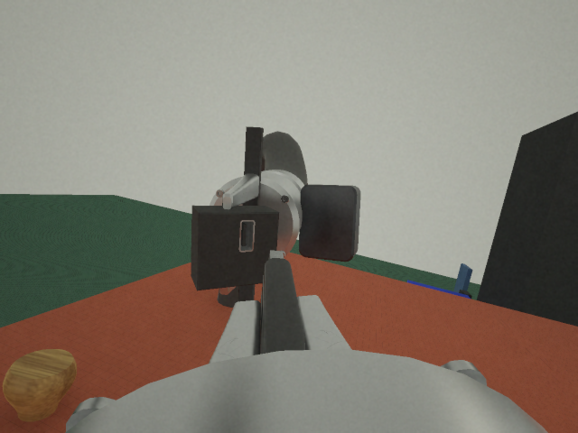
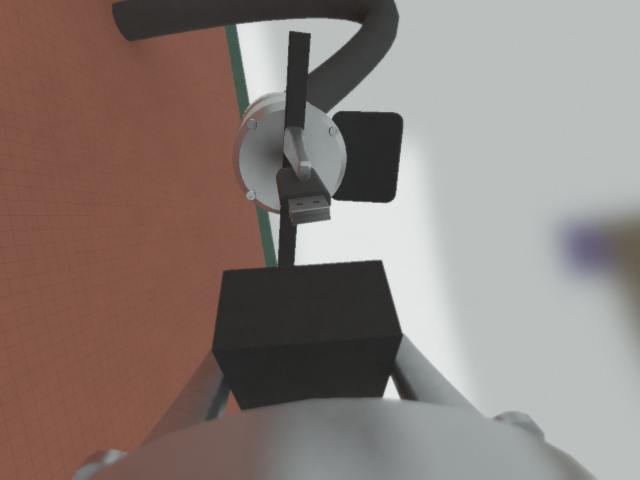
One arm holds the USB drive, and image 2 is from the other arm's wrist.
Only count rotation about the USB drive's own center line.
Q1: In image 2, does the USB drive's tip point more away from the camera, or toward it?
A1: Toward
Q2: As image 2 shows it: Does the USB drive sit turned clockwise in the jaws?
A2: No
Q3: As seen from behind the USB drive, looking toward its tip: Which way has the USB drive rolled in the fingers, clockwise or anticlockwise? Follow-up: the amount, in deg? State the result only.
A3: 10.4 deg clockwise
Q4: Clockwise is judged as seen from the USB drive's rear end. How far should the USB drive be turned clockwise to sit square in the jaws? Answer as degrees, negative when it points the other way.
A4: -10.4
